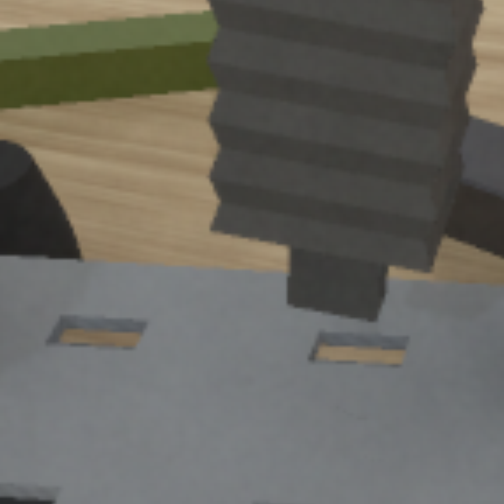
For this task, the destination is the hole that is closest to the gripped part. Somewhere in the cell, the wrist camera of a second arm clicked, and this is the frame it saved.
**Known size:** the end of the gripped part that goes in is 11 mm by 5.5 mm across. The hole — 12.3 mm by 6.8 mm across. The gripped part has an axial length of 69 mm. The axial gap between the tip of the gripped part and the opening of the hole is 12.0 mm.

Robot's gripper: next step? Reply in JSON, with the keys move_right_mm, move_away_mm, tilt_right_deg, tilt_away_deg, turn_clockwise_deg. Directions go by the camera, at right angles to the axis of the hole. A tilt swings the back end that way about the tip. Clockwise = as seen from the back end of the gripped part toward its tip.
{"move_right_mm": 2.2, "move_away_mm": 6.8, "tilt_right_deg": -8, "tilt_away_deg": 2, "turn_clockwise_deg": -1}
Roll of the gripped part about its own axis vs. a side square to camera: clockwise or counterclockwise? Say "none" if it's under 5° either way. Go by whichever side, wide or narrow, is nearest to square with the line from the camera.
Clockwise
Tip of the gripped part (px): [336, 302]
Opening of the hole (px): [359, 348]
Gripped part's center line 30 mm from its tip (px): [350, 71]
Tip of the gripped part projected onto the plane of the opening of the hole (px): [345, 381]
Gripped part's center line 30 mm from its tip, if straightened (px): [310, 67]
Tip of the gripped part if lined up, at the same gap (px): [351, 270]
